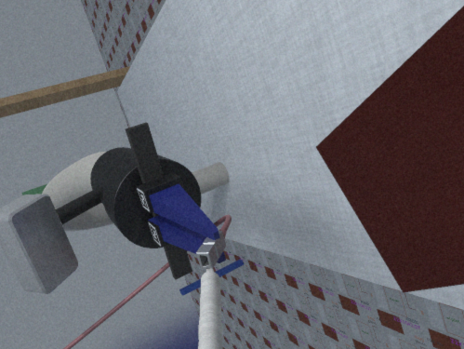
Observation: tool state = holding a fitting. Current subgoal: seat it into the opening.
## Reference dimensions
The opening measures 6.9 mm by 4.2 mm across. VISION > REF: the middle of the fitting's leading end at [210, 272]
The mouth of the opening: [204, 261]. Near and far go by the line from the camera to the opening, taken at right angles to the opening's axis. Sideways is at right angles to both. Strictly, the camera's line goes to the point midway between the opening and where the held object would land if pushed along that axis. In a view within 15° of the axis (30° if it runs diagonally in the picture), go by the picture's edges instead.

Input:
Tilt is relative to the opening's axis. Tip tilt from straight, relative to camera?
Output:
13° away from the camera.
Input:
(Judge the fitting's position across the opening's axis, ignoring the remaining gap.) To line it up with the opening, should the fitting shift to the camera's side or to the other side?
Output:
the camera's side
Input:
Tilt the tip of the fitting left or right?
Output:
Right
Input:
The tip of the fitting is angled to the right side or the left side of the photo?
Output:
It is angled to the left side.
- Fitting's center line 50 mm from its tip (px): [210, 347]
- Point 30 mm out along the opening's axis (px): [180, 299]
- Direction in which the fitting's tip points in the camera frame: [-0.01, -0.36, 0.93]
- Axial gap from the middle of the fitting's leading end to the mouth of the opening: 2.8 mm
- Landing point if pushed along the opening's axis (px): [212, 269]
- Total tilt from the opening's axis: 21 deg
